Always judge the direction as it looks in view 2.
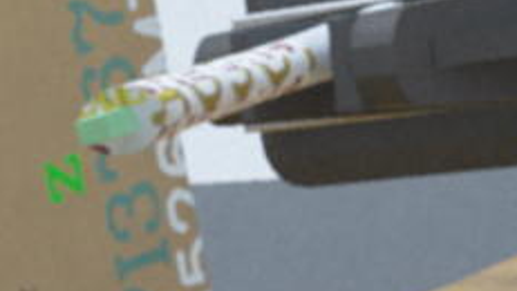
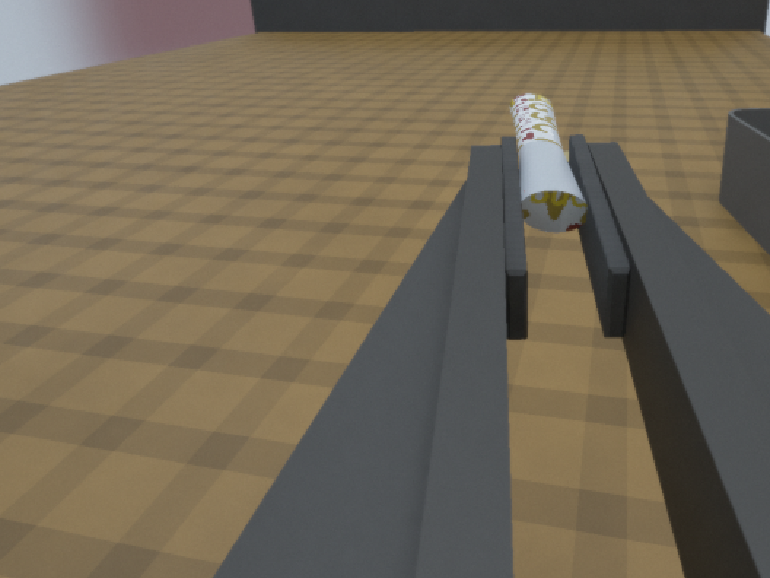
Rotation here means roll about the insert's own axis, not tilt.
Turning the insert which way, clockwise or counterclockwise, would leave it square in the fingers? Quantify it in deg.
counterclockwise, 7.2°
